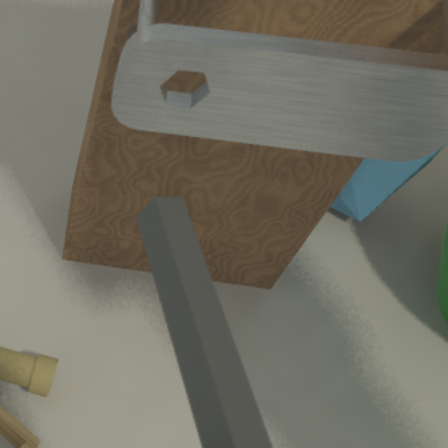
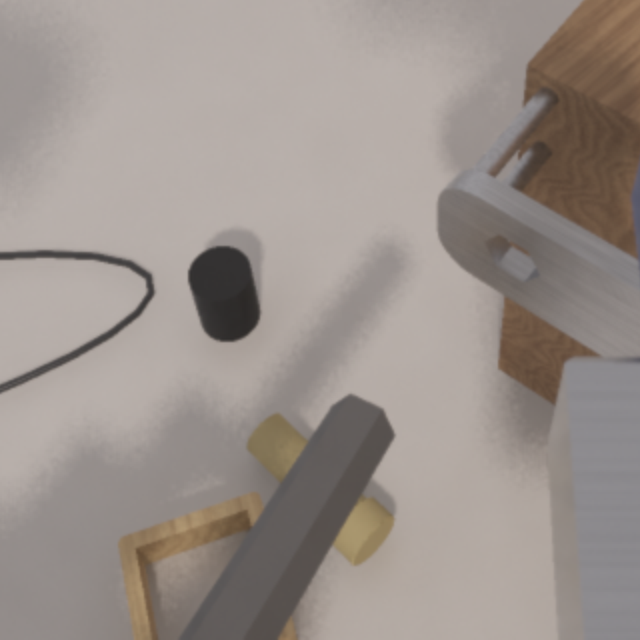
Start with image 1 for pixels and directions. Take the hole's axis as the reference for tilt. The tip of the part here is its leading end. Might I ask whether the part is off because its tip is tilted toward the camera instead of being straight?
No

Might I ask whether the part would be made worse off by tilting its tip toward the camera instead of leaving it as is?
No

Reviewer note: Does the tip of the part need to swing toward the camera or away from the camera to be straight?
The tip needs to swing 12° toward the camera.

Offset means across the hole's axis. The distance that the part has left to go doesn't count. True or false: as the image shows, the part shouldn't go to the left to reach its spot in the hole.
True

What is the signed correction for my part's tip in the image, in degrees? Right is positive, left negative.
13°

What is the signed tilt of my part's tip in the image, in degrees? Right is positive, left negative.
-13°

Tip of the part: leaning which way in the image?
Left
